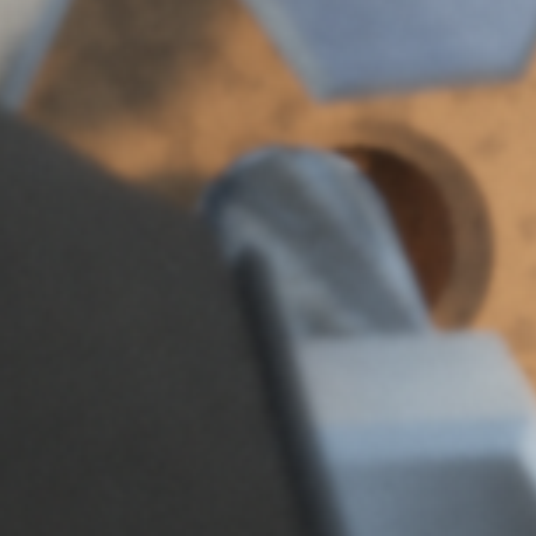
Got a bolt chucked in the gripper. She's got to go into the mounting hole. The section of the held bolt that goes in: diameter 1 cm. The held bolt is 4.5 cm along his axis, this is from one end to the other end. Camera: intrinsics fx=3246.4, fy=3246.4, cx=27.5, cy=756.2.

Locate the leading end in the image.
[286, 238]
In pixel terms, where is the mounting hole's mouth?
[355, 260]
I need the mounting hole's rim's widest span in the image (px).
221
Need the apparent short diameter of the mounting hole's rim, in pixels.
206
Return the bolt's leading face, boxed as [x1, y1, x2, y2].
[189, 142, 383, 330]
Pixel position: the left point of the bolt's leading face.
[188, 238]
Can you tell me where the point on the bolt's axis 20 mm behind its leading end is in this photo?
[331, 384]
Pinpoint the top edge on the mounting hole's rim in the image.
[360, 152]
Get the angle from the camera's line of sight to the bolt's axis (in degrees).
19
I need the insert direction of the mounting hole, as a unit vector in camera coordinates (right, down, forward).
[-0.09, -0.40, 0.91]
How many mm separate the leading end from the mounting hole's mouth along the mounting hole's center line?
3.7 mm
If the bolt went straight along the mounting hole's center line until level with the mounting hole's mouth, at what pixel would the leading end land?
[274, 219]
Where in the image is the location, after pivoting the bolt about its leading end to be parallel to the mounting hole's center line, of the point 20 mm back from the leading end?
[361, 353]
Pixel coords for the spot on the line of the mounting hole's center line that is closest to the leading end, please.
[369, 279]
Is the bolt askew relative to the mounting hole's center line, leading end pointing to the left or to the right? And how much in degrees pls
4° right
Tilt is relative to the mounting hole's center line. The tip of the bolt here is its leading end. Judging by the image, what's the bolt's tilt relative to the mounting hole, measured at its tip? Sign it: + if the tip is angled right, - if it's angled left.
4°
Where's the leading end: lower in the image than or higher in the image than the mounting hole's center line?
higher
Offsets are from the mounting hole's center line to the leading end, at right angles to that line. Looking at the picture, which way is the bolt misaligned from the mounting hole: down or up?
Up
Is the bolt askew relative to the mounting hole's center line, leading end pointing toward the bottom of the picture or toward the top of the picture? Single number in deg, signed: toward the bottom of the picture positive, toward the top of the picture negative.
-4
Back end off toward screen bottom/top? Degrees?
Toward screen bottom, 4°
